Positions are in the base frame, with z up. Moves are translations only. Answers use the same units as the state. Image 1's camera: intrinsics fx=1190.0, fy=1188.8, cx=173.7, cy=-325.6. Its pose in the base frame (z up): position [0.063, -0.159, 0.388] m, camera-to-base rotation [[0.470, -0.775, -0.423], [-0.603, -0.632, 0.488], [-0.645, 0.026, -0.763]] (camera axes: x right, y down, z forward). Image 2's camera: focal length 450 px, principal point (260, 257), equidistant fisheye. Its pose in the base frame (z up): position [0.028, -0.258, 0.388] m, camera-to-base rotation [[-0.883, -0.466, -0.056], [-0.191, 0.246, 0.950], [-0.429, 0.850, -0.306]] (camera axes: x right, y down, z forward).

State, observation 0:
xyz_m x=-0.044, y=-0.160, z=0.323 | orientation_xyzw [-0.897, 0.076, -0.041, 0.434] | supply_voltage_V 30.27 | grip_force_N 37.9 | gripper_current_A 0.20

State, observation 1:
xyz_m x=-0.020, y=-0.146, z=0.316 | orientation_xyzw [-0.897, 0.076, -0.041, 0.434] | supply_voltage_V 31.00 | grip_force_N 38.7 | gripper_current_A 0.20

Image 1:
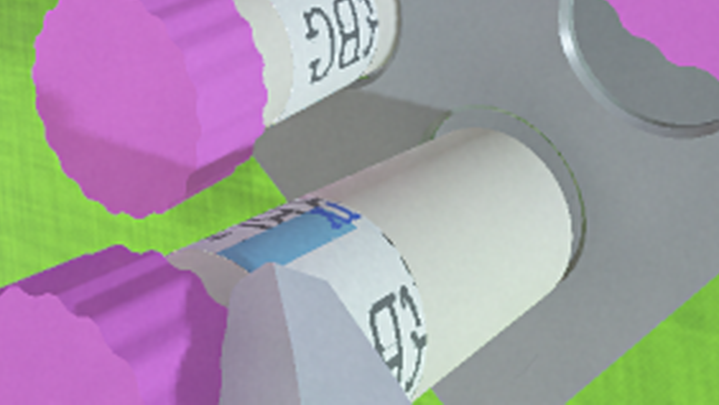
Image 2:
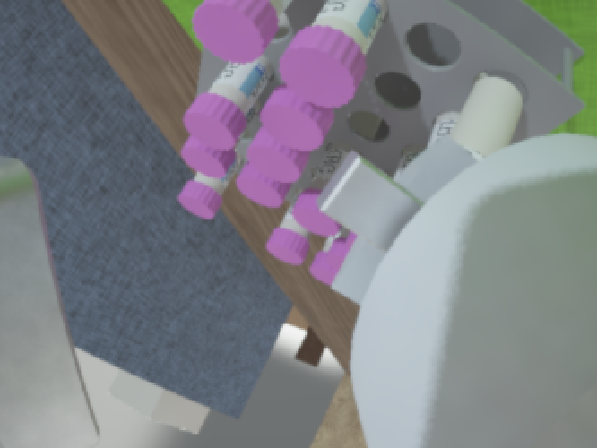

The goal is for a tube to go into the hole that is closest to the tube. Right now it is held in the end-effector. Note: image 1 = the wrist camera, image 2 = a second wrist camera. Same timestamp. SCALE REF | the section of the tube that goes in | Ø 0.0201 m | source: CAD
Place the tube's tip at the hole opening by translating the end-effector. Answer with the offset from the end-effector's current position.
x=-0.001, y=0.001, z=-0.004
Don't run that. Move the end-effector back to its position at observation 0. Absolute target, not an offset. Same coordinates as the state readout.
x=-0.044, y=-0.160, z=0.323
